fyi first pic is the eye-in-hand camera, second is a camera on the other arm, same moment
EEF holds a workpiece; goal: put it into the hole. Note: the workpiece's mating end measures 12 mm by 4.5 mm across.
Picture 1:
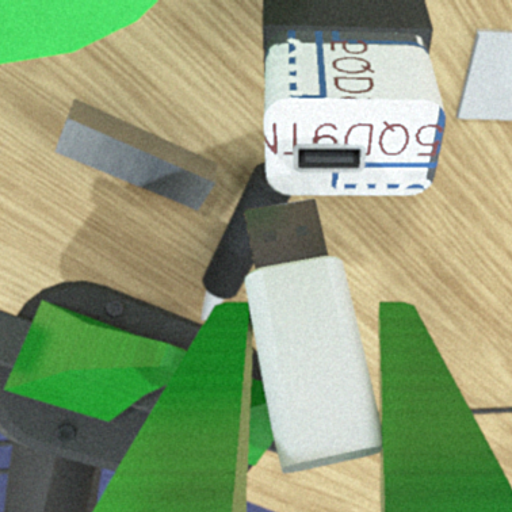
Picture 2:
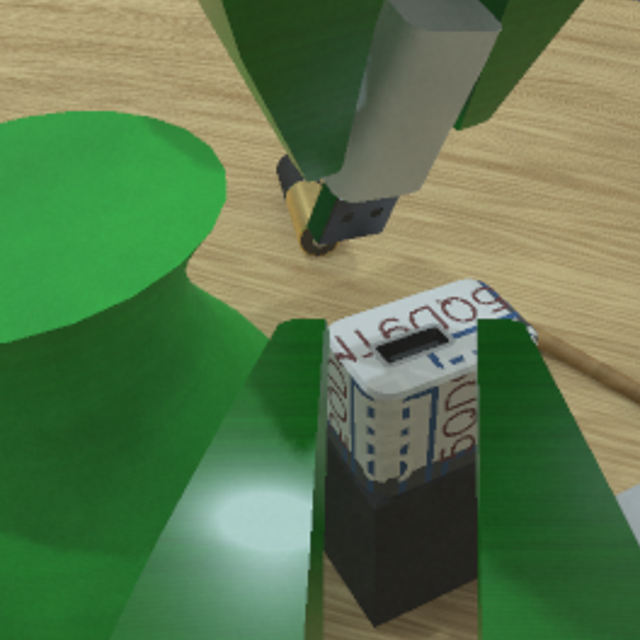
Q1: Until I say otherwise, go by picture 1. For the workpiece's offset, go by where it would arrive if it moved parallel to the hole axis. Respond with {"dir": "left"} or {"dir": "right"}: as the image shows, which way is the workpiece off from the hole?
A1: {"dir": "left"}
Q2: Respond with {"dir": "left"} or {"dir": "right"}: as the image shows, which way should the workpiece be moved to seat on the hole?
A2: {"dir": "right"}
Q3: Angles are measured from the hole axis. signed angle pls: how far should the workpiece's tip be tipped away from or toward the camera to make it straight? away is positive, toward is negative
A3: +19°
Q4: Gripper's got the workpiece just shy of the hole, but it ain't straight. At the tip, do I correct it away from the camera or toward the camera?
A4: Away
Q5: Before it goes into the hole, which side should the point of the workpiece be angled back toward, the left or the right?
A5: It should be angled back toward the right.
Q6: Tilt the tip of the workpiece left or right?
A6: Right
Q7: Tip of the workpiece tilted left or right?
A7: Left
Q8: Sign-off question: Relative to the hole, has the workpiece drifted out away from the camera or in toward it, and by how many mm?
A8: In toward the camera, 7 mm
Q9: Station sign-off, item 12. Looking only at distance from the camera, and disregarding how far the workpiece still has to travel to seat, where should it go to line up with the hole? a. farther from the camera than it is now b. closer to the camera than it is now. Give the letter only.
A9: a
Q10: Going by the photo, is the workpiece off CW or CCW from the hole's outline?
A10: It's off 3° CCW.
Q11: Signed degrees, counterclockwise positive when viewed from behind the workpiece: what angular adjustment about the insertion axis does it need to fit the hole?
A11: -3
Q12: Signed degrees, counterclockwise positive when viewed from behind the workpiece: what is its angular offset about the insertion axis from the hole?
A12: +3
